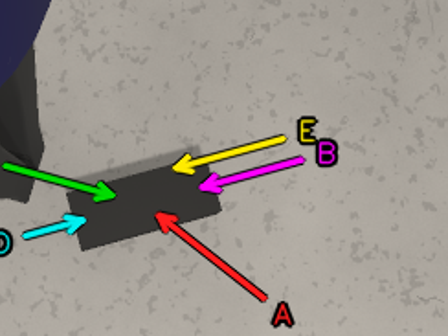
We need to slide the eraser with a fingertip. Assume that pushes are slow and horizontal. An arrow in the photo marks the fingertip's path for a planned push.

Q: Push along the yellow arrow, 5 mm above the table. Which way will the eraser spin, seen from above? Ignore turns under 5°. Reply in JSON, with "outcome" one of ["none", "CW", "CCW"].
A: {"outcome": "CCW"}
